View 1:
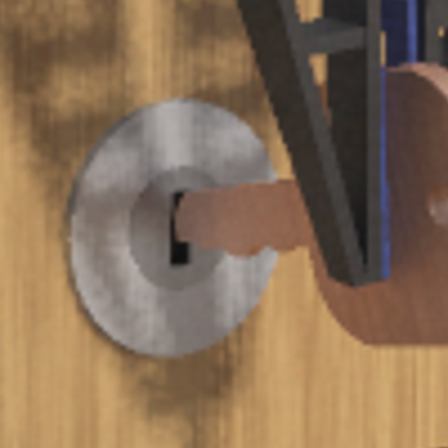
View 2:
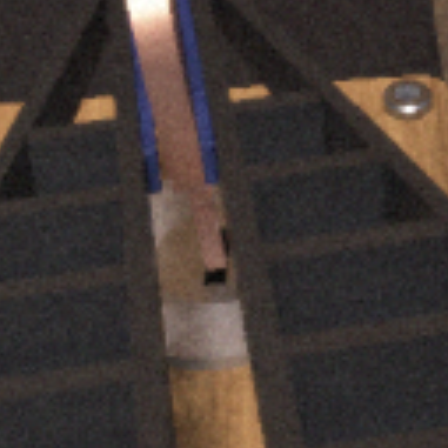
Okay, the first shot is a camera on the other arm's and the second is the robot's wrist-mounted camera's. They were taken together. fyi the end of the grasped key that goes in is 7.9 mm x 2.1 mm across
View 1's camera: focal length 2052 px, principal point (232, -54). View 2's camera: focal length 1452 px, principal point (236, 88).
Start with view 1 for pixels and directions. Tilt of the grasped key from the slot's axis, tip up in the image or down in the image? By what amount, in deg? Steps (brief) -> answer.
Tip at (183, 228)
30 mm back along its center line: (353, 211)
If it were straight, that would be at (352, 267)
The difference has a component of 54.1 px up in the image
At about 10.07 px/mm, that's 54.1 / 10.07 = 5.4 mm
Its back end leans asin(5.4 / 30) = 10° that way, so its tip points down in the image
=> Down, 10°
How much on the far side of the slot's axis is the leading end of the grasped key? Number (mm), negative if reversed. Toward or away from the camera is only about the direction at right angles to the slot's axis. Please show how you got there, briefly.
View 1: tip at (183, 228), slot at (180, 228)
View 2: tip at (215, 254), slot at (216, 256)
Let g be the gap along the axis, d the offset away from view 1's camera, and s the offset downward in view 1
s ≈ -0.1 mm
In view 1 it looks 0.3 mm out along the axis: 0.58 g + 0.82 d = 0.3
In view 2 it looks -0.1 mm across the axis (right is positive): -0.92 d + 0.4 s = -0.1
Solving: g = 0.4 mm, d = 0.1 mm
=> 0.1
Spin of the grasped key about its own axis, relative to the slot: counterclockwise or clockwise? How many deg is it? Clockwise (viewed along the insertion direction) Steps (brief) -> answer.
Across its tip, its midline runs from (180, 217) to (185, 238)
Matched to the slot, that would run from (182, 217) to (184, 238)
So it's rolled about 8° counterclockwise
=> Counterclockwise, 8°
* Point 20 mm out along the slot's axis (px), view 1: (288, 253)
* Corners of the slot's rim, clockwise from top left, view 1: (171, 191), (190, 190), (189, 265), (170, 267)
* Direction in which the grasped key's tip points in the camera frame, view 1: [-0.59, 0.16, 0.79]
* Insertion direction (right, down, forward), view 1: [-0.58, -0.02, 0.81]
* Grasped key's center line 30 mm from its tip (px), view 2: (171, 70)
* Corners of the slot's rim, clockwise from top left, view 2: (206, 229), (229, 228), (227, 284), (203, 285)
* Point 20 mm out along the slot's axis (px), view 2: (193, 113)
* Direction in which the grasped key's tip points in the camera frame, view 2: [0.12, 0.65, 0.75]
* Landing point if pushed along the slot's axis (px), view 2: (215, 256)
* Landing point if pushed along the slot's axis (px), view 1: (181, 227)
